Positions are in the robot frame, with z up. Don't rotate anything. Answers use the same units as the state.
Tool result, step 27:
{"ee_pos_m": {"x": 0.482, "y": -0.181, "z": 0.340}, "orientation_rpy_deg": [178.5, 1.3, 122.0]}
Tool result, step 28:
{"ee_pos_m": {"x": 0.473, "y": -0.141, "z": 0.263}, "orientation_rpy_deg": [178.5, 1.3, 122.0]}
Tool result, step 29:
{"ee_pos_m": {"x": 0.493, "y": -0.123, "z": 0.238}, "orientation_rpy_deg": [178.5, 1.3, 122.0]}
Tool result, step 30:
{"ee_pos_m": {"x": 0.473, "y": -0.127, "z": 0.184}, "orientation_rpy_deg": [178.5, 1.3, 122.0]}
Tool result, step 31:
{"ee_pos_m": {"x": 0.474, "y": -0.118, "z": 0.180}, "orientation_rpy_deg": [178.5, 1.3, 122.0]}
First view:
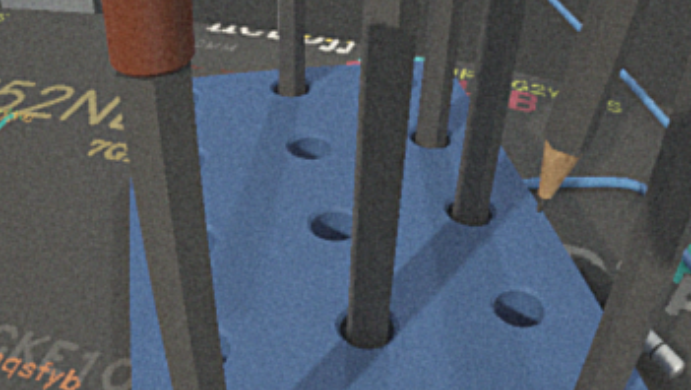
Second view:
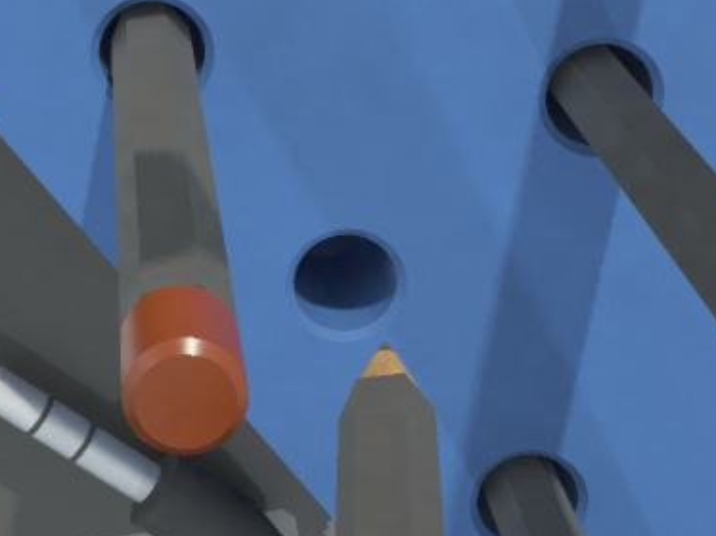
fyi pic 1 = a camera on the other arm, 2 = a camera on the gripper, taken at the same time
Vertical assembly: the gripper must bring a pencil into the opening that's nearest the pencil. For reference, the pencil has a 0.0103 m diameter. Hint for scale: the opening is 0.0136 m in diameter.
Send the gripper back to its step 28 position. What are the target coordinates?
{"x": 0.473, "y": -0.141, "z": 0.263}
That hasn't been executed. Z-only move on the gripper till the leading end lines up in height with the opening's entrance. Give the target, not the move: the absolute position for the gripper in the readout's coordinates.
{"x": 0.474, "y": -0.118, "z": 0.145}
